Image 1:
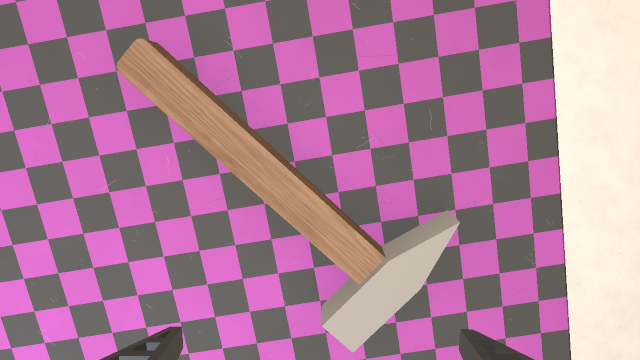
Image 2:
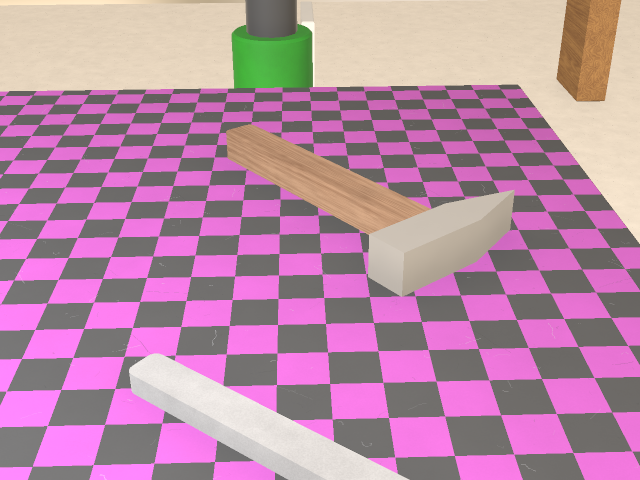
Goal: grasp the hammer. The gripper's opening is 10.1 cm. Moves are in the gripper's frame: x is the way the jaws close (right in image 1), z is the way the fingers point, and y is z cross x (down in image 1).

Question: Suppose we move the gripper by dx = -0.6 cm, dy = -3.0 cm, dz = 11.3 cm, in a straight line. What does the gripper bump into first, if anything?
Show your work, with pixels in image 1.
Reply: Path of the gripper's tip: (320, 338) to (312, 189)
Height above the table: 15.6 cm to 4.3 cm
Nothing is in the way.
Answer: Nothing

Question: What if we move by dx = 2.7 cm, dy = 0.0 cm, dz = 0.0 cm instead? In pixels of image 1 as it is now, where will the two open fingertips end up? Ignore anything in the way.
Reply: (257, 337) and (534, 340)

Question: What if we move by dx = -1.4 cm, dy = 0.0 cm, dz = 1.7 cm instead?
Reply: (161, 313) and (412, 315)
